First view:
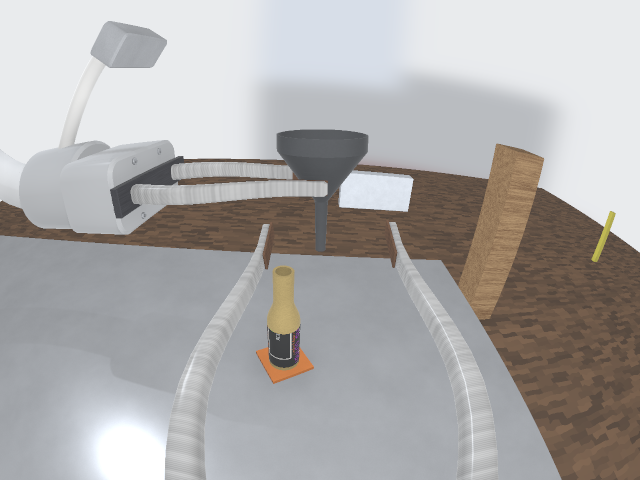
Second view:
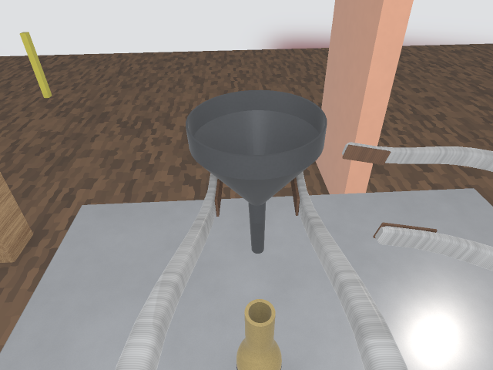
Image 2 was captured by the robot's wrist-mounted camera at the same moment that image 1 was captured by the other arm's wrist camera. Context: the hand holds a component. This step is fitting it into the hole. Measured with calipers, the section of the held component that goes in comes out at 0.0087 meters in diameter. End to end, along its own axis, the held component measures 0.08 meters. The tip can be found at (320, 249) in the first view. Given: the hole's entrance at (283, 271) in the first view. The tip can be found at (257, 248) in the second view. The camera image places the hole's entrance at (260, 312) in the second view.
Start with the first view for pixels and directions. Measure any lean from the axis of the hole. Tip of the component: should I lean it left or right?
Left.
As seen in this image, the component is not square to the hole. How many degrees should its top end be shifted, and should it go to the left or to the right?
3 degrees, to the right
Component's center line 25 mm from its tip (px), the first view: (321, 216)
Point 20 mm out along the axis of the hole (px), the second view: (260, 288)
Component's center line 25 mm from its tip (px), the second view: (257, 216)
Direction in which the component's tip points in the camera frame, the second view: [0.03, 0.78, 0.62]
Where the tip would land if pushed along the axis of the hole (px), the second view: (257, 273)
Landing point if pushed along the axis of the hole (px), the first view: (318, 273)
